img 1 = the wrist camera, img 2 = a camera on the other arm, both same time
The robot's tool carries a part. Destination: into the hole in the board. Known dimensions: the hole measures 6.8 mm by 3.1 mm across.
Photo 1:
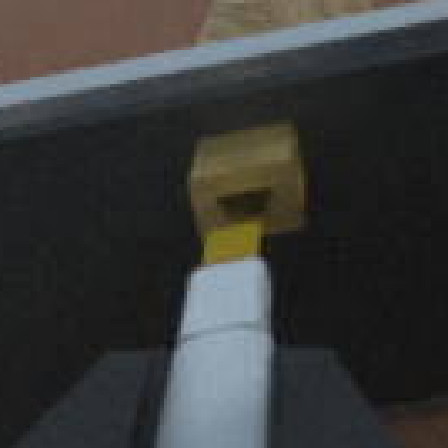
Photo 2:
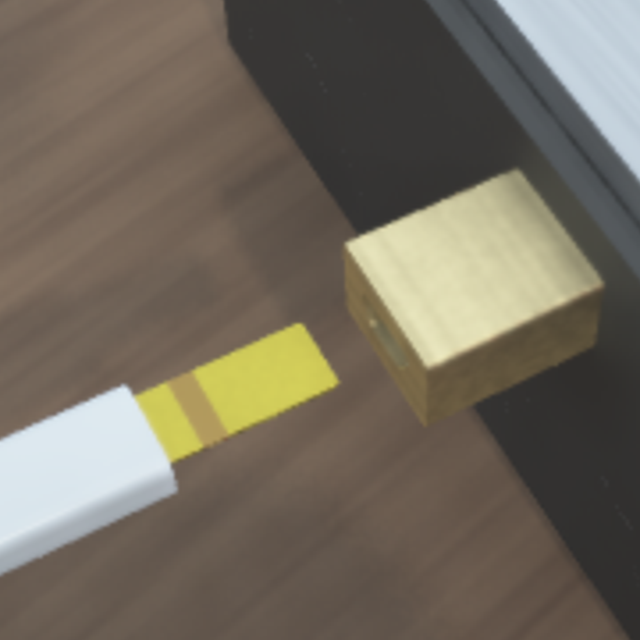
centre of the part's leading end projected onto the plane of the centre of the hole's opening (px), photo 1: (237, 220)
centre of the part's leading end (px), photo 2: (320, 360)
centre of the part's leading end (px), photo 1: (236, 235)

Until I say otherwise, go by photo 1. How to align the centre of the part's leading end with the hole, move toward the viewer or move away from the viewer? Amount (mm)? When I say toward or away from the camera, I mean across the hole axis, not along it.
2 mm toward

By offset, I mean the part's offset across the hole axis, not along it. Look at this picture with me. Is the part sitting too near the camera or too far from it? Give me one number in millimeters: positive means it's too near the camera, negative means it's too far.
-2 mm

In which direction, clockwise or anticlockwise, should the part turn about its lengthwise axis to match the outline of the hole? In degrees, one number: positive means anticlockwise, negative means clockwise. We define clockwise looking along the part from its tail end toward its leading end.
0
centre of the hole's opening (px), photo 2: (385, 336)
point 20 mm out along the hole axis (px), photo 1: (239, 275)
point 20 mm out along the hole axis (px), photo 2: (124, 456)
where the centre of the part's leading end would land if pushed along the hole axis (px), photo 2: (375, 334)
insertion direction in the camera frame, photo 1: [-0.05, -0.19, 0.98]
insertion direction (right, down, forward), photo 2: [0.86, -0.41, 0.29]
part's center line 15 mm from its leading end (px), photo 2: (126, 449)
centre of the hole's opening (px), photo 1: (246, 203)
